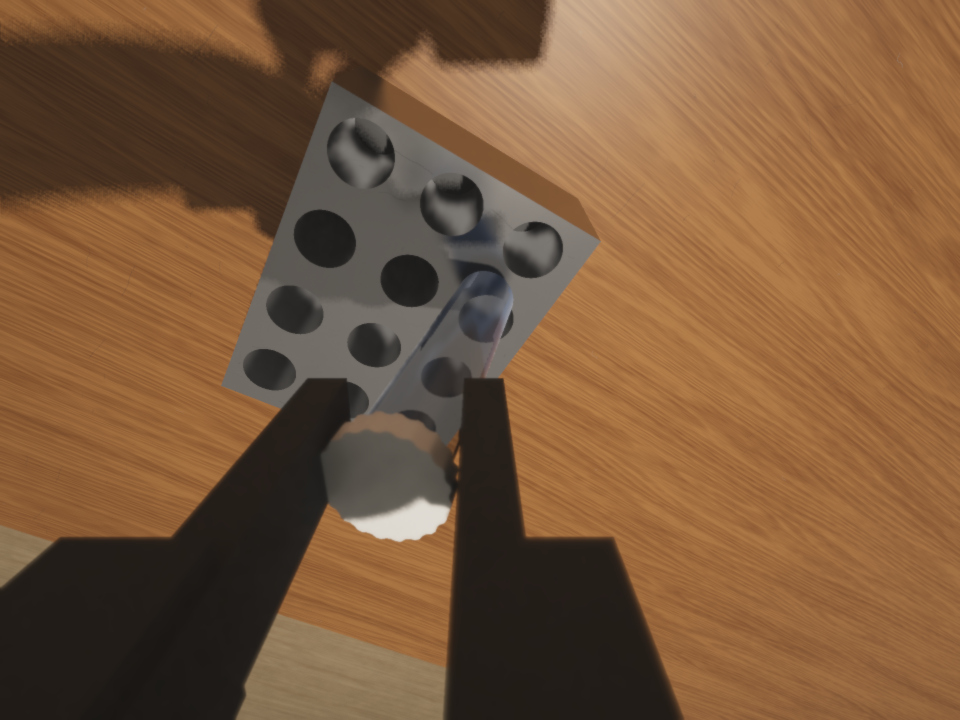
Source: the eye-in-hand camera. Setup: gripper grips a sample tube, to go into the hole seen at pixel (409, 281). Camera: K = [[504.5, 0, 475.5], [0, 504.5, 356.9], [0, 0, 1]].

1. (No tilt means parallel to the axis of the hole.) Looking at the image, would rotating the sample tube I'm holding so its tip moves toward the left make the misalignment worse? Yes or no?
No
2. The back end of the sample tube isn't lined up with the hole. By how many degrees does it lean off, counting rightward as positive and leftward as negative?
-12°
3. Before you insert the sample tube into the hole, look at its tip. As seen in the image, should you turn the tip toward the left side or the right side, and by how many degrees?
The left side, 12 degrees
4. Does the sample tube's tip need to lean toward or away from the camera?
It needs to lean toward the camera.
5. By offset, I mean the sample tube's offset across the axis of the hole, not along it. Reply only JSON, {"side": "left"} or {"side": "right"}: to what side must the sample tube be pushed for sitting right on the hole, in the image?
{"side": "left"}
